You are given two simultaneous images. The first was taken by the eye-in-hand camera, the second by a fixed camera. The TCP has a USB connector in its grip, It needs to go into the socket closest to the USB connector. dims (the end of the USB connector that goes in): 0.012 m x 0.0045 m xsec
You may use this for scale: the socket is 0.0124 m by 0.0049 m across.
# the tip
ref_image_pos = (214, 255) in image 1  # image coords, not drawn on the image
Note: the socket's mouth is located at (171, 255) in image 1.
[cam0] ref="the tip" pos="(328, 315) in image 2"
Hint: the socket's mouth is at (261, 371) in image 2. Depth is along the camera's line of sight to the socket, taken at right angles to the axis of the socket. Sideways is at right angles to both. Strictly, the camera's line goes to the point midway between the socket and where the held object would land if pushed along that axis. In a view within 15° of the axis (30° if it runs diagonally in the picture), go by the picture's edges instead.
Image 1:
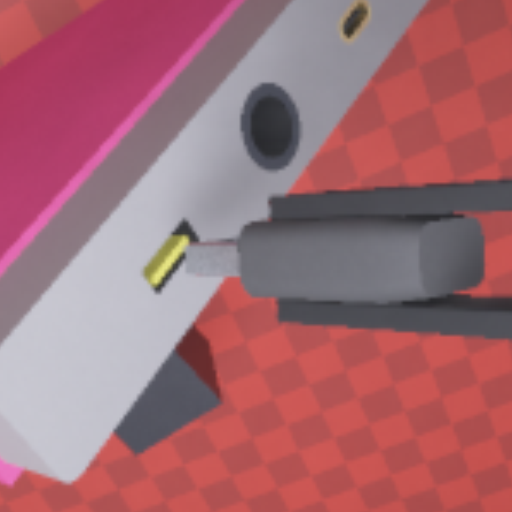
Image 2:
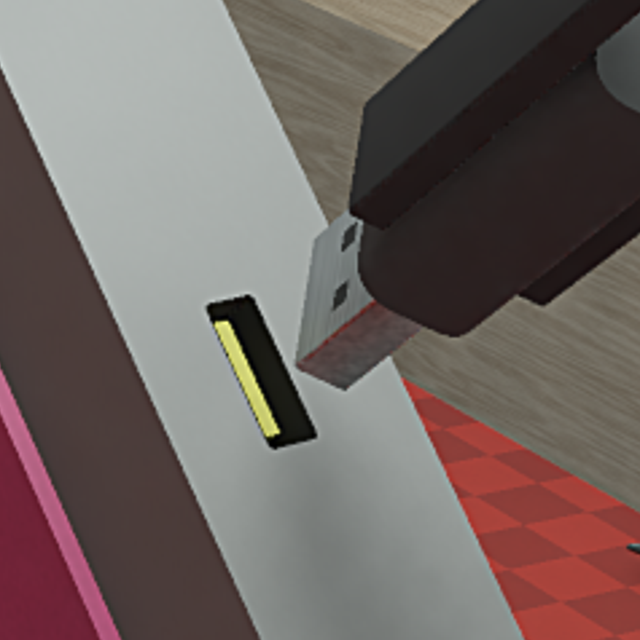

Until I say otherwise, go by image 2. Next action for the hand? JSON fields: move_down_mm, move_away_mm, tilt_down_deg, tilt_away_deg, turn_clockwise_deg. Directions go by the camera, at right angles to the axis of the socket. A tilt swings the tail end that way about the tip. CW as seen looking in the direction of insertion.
{"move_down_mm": 0.0, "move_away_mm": 0.0, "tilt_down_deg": 0, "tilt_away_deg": -1, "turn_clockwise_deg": -37}
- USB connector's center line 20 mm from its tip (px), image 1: (323, 255)
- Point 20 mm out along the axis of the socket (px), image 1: (269, 255)
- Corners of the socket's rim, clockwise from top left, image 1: (184, 216), (200, 239), (157, 295), (140, 272)
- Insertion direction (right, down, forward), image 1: [-0.61, 0.00, 0.79]
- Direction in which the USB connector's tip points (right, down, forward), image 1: [-0.60, 0.00, 0.80]
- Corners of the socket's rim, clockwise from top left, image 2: (203, 304), (252, 293), (319, 438), (270, 450)
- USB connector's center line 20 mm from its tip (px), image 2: (487, 180)
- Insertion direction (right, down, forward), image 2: [-0.44, 0.38, 0.81]
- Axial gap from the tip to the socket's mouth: 9.4 mm
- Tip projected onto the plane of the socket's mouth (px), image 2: (261, 371)
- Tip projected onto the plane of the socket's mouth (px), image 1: (171, 255)
